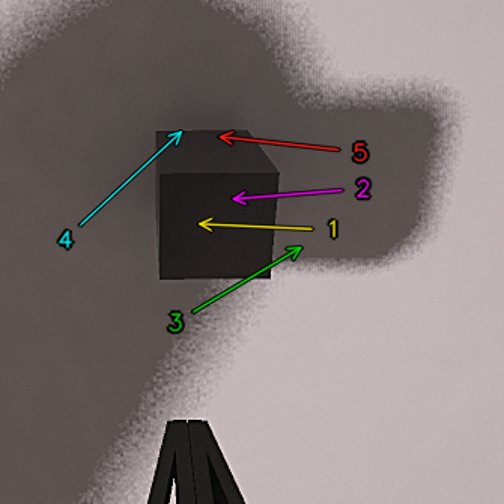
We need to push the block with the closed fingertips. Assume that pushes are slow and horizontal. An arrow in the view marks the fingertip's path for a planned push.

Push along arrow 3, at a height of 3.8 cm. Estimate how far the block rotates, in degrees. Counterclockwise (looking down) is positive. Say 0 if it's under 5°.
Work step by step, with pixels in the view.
The push goes from [193, 311] to [300, 247].
In the view, it goes mostly right.
The center of mass is at [207, 197]. Projected to the push's height, it's at [214, 220].
The push's line passes below the center of mass.
Pushing right, below the center of mass, turns it counterclockwise.
Answer: 24
